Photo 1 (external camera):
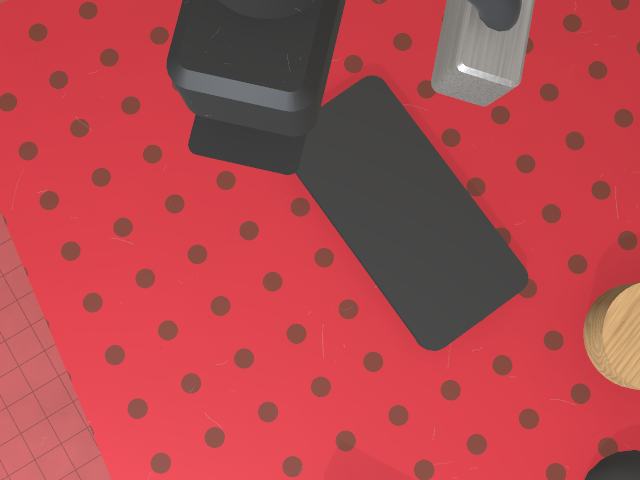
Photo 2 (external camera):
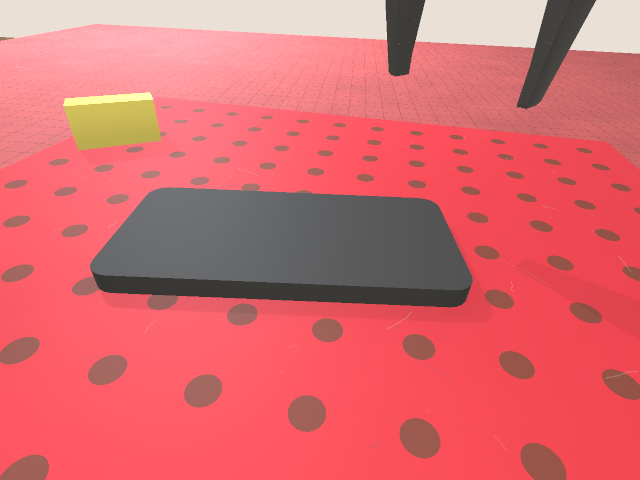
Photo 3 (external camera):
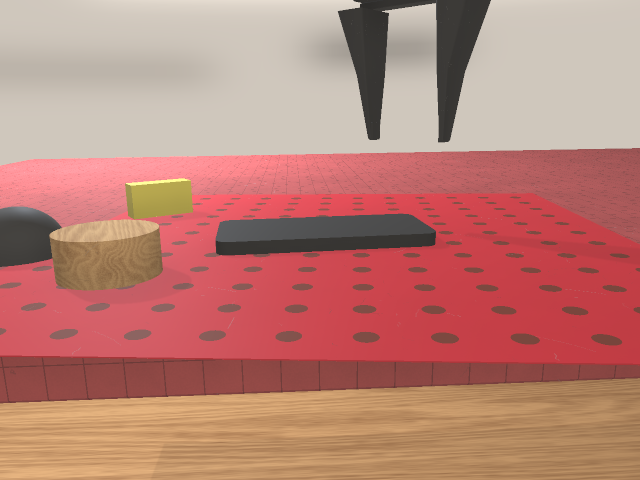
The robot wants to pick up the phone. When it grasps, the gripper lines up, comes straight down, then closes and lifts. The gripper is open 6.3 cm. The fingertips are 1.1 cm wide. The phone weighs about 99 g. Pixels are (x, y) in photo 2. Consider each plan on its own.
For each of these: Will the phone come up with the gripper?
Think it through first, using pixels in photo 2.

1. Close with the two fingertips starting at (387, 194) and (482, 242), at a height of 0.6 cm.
Way in: clear.
The fingers overlap it by 0.4 cm from their tips.
They meet a corner or a slope.
That's too steep for friction to hold.
Answer: No.

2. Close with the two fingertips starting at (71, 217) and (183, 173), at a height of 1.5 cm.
Way in: clear.
Between the pads: nothing. They close 0.6 cm short of it.
Answer: No.
